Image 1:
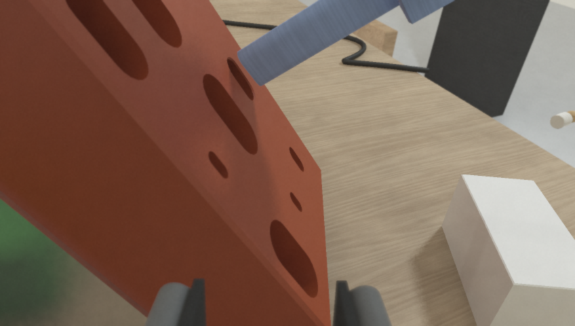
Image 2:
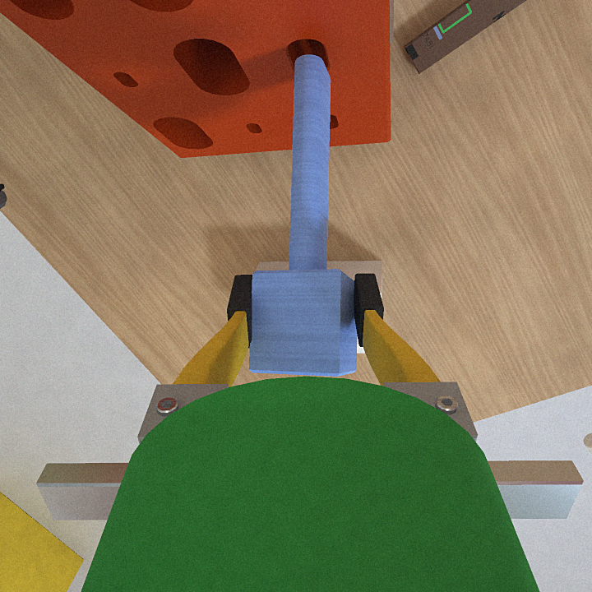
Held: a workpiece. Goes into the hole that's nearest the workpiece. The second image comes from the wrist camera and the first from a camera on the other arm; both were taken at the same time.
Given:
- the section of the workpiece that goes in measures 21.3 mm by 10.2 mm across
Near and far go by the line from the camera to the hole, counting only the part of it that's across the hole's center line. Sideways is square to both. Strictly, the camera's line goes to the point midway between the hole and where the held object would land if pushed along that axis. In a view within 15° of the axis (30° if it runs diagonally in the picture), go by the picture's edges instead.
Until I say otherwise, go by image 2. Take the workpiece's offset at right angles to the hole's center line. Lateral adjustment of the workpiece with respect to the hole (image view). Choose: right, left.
Left
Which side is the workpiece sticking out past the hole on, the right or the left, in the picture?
right
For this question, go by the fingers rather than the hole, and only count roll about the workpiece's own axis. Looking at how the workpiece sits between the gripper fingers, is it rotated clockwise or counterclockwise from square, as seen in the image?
Counterclockwise
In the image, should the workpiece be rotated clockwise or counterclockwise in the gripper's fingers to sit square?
clockwise
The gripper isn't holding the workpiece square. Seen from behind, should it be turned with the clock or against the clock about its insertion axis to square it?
It should be turned with the clock.
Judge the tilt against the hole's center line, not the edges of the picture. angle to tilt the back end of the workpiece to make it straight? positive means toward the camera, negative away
-2°
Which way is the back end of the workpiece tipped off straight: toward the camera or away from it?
The back end is tipped toward the camera.
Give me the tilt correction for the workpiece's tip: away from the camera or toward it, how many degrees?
Toward the camera, 2°
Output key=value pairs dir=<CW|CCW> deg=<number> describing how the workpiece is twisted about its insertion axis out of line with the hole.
dir=CCW deg=6
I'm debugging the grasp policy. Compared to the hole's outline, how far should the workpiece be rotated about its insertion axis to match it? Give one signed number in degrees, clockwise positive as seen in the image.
6°
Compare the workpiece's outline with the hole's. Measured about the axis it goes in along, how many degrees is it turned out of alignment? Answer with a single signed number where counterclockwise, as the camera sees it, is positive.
+6 degrees
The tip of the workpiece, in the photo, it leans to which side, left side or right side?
right
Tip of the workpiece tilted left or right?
Right
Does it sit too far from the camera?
No.
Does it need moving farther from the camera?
Yes.
